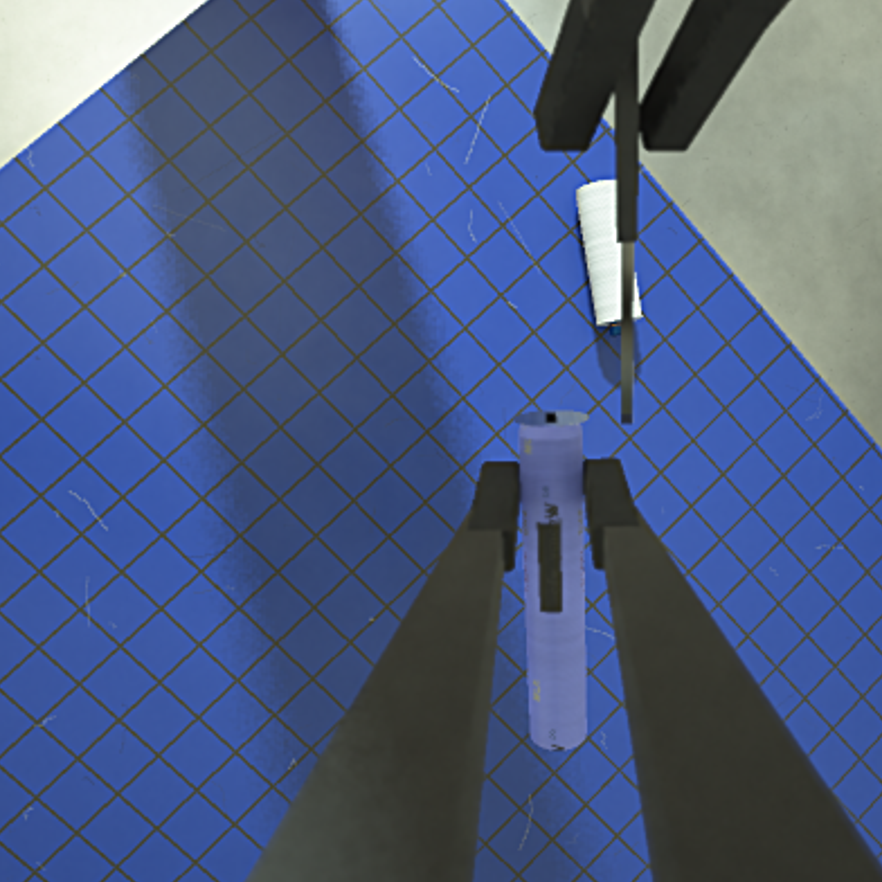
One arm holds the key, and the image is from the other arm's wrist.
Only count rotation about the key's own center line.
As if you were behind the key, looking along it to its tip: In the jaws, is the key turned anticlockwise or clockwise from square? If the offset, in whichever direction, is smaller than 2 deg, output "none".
clockwise
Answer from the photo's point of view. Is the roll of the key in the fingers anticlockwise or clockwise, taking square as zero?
clockwise
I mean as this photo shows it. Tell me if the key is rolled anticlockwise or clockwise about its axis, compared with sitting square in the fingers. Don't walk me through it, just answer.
clockwise
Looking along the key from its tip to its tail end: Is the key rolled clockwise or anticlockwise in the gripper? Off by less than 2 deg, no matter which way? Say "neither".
anticlockwise
